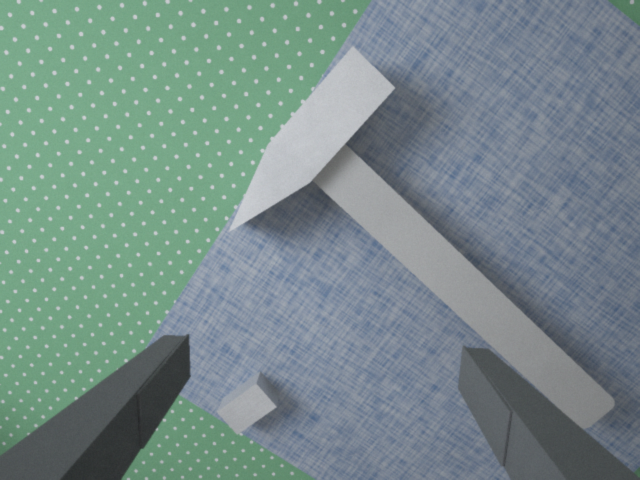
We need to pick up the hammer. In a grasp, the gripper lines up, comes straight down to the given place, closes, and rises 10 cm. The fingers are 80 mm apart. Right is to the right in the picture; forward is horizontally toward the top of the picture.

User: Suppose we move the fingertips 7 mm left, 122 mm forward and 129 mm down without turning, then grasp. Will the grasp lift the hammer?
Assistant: No.

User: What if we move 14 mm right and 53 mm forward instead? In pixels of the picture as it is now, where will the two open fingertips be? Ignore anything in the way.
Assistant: (229, 177) and (526, 187)
